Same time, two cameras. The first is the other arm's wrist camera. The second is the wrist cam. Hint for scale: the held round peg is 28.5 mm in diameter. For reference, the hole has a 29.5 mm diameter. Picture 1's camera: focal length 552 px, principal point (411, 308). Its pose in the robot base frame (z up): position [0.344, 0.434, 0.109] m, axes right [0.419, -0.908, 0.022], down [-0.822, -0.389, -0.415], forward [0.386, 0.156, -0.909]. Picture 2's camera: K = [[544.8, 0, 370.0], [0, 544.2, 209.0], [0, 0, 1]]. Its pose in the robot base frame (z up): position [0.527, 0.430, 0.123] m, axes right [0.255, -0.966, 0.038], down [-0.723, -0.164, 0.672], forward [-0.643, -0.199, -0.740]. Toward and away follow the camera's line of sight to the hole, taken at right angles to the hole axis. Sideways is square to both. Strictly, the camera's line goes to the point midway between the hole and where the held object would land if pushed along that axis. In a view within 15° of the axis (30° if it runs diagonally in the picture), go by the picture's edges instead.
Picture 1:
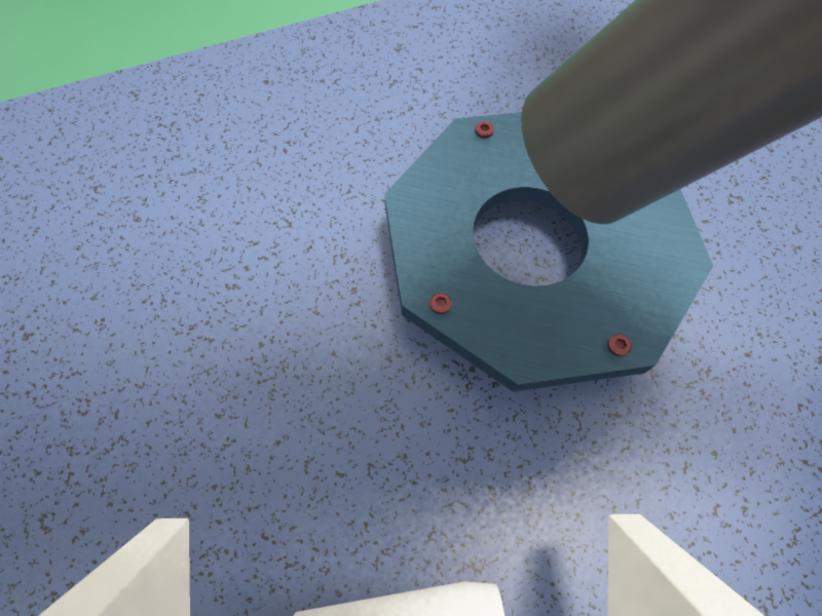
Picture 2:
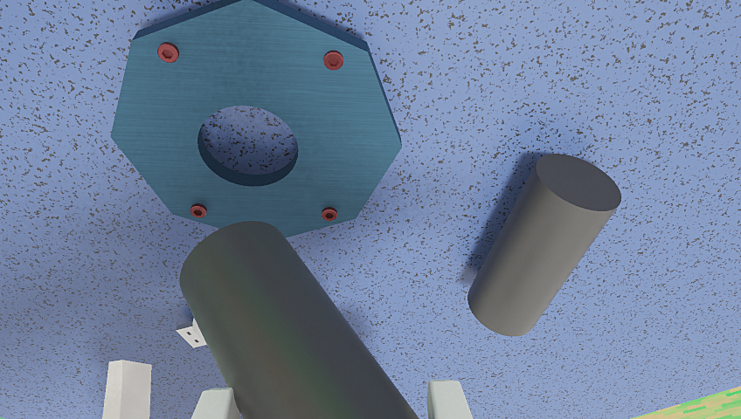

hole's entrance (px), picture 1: (530, 234)
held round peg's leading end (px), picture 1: (580, 152)
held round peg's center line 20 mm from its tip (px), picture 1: (679, 85)
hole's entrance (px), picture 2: (248, 148)
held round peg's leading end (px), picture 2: (236, 267)
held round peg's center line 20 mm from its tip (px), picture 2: (269, 321)
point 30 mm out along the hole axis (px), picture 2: (233, 217)
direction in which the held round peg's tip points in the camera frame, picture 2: [-0.54, -0.56, 0.64]
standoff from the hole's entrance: 40 mm
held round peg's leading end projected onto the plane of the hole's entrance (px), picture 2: (255, 169)
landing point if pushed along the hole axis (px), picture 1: (531, 260)
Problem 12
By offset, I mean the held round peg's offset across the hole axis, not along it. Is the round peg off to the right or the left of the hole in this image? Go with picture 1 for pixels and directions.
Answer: The right
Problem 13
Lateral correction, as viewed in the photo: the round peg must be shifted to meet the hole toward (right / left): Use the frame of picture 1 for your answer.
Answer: Left
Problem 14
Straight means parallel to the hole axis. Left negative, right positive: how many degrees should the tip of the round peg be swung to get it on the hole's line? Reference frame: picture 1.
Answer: 29°
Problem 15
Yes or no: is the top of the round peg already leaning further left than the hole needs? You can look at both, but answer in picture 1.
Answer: no
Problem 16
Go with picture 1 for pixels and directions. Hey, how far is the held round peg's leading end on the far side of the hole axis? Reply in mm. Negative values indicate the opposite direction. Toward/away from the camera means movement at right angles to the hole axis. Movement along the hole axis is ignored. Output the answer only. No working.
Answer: -7
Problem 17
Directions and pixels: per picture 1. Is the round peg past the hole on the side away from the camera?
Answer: No
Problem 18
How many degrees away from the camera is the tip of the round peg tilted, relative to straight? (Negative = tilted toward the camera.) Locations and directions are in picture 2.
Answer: 11°
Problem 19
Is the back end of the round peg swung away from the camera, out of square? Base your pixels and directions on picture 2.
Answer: No
